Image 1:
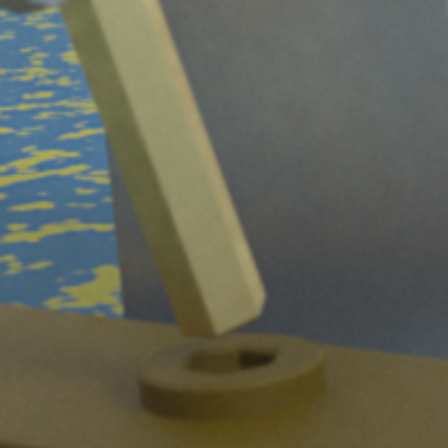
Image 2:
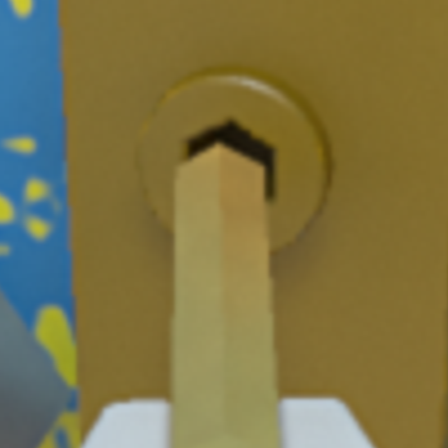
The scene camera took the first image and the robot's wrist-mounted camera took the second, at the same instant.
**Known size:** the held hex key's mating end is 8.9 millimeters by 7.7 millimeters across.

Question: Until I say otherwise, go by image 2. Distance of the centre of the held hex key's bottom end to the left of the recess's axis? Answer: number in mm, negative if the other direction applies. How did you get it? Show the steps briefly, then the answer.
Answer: Leading end at (220, 186), recess at (229, 171)
Gap along the axis ≈ 3.8 mm
Pushed straight in, it lands at (230, 170)
Its miss has a component of 0.8 px right
Scale that way ≈ 10.73 px/mm
Offset = 0.8 / 10.73 = 0.1 mm
So: -0.1

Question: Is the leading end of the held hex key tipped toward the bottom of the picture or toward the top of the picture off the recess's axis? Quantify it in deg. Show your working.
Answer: Leading end at (220, 186)
30 mm back along its center line: (224, 367)
If it were straight, that would be at (124, 331)
The difference has a component of 33.6 px toward the bottom of the picture
At about 11.63 px/mm, that's 33.6 / 11.63 = 2.9 mm
Its back end leans asin(2.9 / 30) = 6° that way, so its leading end points toward the top of the picture
So: up, 6°

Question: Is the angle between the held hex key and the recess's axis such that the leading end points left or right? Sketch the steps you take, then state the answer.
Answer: Leading end at (220, 186)
30 mm back along its center line: (224, 367)
If it were straight, that would be at (124, 331)
The difference has a component of 95.0 px right
At about 12.61 px/mm, that's 95.0 / 12.61 = 7.5 mm
Its back end leans asin(7.5 / 30) = 14° that way, so its leading end points left
So: left
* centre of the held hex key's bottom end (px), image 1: (225, 319)
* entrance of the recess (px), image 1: (229, 358)
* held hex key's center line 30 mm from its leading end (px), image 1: (118, 31)
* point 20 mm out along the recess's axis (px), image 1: (209, 152)
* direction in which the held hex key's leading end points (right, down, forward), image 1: [0.33, 0.92, 0.23]
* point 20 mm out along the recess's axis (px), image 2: (171, 259)
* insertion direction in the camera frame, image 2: [0.22, -0.48, 0.85]
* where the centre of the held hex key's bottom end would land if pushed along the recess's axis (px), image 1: (229, 359)
